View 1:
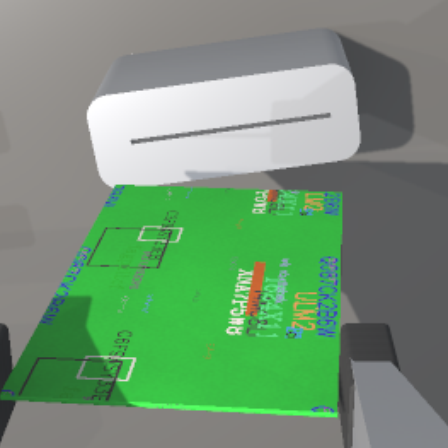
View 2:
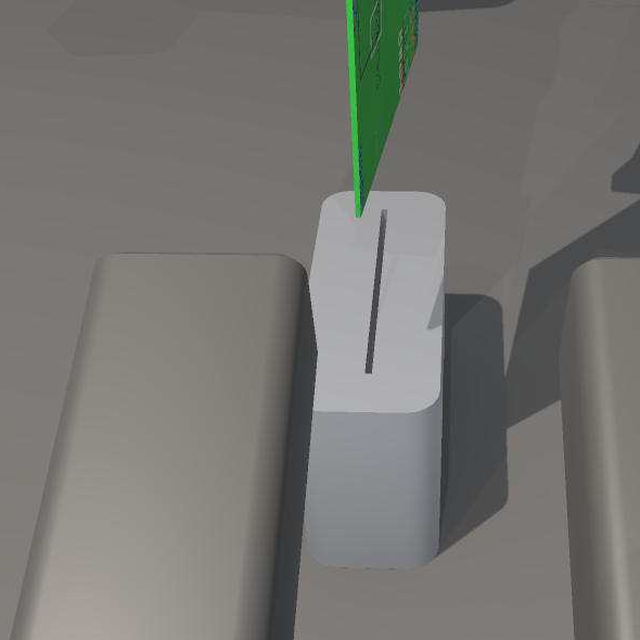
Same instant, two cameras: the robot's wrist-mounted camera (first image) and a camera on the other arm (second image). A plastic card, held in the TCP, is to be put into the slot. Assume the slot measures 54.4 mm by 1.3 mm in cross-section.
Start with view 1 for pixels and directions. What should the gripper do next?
Tilt the plastic card's back end 5° to the right and 2° nearer to the camera, pivoting on its tip. Twist it 8° anticlockwise, as seen from its back end. Move the plastic card 0.6 mm to the left and 3.3 mm nearer to the camera. Then push it straight in.
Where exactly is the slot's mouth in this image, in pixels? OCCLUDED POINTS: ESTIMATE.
(230, 128)
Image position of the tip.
(228, 189)
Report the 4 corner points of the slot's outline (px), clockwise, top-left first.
(134, 139), (326, 113), (327, 117), (134, 143)
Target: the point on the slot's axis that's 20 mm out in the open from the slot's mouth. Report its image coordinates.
(228, 153)
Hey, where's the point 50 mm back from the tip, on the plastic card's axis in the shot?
(198, 294)
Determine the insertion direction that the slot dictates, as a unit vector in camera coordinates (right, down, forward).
[0.00, -0.39, 0.92]
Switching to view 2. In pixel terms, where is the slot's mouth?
(377, 284)
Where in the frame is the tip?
(389, 124)
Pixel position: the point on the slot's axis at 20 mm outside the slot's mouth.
(373, 198)
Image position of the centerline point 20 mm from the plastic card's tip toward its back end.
(388, 21)
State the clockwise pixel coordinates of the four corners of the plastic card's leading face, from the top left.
(412, 48), (417, 48), (362, 213), (357, 212)
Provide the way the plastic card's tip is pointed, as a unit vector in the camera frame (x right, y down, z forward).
[0.00, 0.66, 0.75]
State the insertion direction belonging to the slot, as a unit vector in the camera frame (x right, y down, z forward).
[0.01, 0.73, 0.68]
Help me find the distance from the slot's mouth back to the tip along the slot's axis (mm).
35.7 mm
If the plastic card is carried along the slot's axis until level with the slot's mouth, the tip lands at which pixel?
(393, 285)
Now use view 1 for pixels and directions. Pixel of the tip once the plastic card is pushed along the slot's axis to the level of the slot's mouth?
(231, 140)
